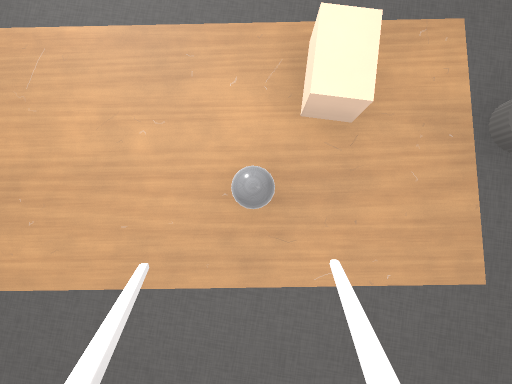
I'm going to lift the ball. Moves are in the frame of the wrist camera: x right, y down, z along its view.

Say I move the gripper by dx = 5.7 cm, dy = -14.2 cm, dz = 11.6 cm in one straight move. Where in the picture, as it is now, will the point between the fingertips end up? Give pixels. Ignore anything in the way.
(309, 75)

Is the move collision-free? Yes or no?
No
